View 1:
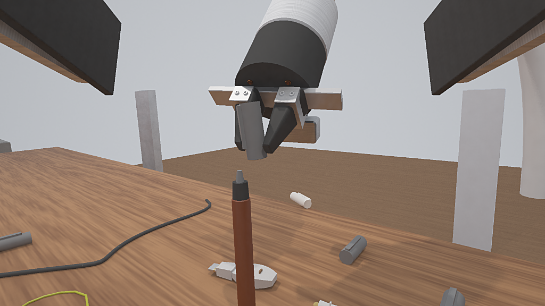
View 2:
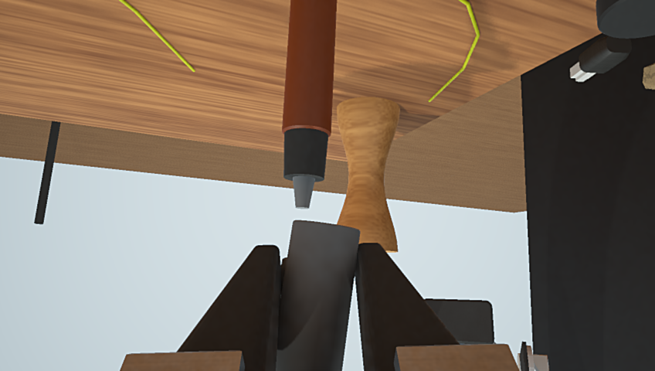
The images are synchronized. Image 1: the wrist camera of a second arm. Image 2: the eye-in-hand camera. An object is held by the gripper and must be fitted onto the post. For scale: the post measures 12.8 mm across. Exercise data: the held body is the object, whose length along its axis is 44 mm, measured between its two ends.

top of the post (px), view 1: (239, 170)
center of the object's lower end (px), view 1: (257, 158)
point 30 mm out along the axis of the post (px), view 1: (237, 130)
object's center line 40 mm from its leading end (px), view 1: (250, 107)
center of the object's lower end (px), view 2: (326, 225)
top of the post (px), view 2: (302, 208)
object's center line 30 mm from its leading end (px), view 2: (307, 359)
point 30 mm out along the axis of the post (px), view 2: (296, 319)
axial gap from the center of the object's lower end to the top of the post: 6.3 mm
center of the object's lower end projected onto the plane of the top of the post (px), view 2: (327, 199)
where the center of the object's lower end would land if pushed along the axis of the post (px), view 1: (257, 165)
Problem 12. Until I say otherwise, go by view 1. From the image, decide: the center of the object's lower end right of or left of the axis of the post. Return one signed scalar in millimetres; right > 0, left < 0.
+14.3
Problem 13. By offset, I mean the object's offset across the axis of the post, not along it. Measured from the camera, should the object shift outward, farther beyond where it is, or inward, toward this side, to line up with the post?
Inward
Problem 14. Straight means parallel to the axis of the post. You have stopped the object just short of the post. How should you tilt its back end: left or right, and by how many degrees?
Right, 6°
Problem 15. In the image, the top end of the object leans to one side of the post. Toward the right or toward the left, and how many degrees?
Toward the left, 6°
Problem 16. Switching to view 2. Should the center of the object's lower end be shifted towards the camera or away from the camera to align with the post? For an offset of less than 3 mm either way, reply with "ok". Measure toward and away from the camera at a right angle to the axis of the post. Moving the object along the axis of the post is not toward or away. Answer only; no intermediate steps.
away
